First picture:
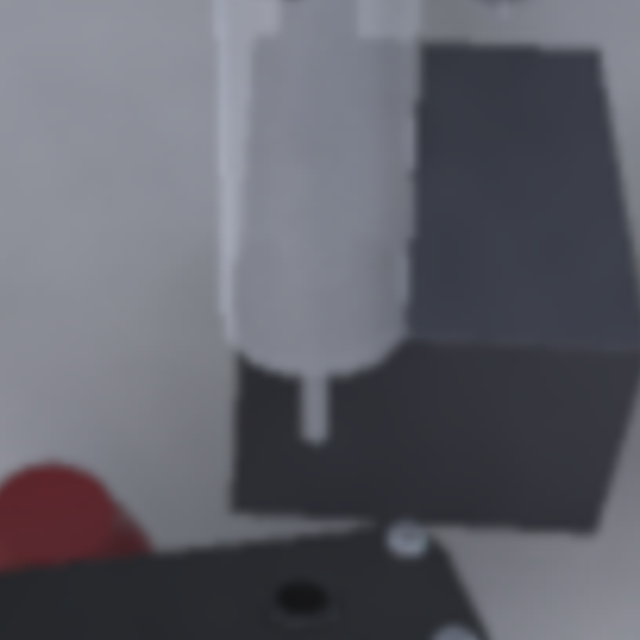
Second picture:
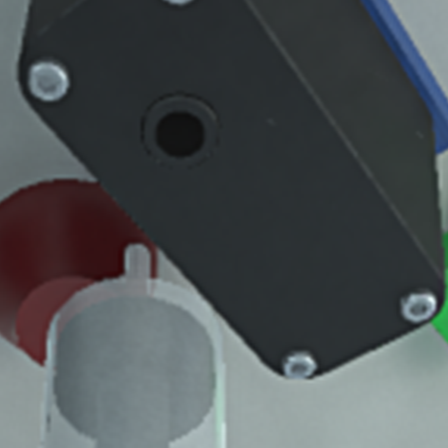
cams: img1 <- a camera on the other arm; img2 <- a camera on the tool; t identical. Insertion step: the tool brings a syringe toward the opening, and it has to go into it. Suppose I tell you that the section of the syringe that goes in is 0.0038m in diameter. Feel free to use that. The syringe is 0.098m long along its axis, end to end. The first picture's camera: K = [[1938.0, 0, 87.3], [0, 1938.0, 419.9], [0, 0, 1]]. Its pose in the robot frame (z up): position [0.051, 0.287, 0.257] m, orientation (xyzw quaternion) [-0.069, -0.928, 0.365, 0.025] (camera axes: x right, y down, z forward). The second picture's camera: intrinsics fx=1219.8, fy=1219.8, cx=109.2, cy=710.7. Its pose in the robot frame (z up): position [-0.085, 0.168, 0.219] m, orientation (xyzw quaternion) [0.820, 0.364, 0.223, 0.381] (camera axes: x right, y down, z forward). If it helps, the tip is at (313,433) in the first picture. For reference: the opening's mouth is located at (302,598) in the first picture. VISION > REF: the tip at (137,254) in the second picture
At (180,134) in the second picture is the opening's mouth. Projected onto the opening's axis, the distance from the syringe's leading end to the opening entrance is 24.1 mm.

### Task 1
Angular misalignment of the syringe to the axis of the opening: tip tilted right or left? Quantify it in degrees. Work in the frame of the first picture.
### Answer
1.2° right
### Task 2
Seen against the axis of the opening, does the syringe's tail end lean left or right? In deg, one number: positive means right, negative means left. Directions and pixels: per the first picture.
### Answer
-1.2
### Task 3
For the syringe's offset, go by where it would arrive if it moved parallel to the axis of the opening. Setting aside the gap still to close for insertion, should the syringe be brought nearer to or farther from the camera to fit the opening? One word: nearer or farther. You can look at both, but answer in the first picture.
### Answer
nearer
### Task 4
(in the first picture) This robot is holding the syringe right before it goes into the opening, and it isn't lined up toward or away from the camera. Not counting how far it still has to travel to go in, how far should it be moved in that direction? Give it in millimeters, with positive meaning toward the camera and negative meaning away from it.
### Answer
+4.7 mm
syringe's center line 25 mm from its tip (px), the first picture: (315,273)
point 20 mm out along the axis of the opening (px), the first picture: (306,479)
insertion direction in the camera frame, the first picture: [0.03, 0.82, 0.57]
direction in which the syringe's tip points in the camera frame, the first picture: [0.06, 0.79, 0.60]
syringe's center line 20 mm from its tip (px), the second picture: (134,360)
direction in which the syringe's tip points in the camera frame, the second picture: [0.03, -0.87, 0.50]
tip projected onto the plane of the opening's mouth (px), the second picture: (148,141)
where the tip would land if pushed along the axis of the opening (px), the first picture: (307,576)
